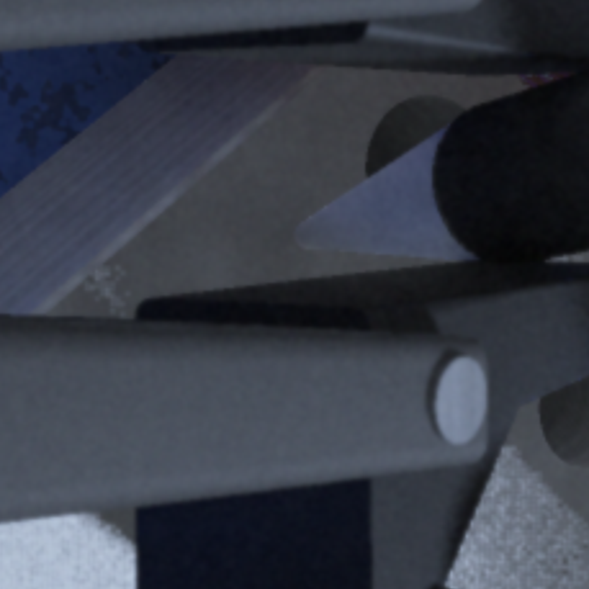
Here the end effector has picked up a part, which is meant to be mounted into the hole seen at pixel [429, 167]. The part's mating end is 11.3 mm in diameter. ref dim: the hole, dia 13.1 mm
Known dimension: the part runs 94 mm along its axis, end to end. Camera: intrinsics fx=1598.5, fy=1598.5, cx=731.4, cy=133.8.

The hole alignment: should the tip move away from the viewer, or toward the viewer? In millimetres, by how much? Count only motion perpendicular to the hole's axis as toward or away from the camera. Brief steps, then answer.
Tip at [306, 235], hole at [429, 167]
Gap along the axis ≈ 2.3 mm
Pushed straight in, it lands at [292, 234]
Its miss has a component of 133.2 px toward the viewer
Scale that way ≈ 10.11 px/mm
Offset = 133.2 / 10.11 = 13.2 mm
=> 13.2 mm away
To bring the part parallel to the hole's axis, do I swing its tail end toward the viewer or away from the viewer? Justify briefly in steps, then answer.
If it were straight, the part would be seen about 29° from end-on
It's seen about 34° from end-on
Its tail end leans 34 - 29 = 5° away from the viewer, so its tip points toward the viewer
=> Toward
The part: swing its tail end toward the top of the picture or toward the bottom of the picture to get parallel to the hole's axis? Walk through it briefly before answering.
Tip at [306, 235]
30 mm back along its center line: [547, 172]
If it were straight, that would be at [524, 249]
The difference has a component of 78.1 px toward the top of the picture
At about 14.28 px/mm, that's 78.1 / 14.28 = 5.5 mm
Its tail end leans asin(5.5 / 30) = 11° that way, so its tip points toward the bottom of the picture
=> Down
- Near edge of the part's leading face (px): [294, 235]
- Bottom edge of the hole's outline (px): [426, 240]
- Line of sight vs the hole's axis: 33°
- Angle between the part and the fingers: 75°
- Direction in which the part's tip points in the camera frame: [-0.74, 0.19, 0.65]
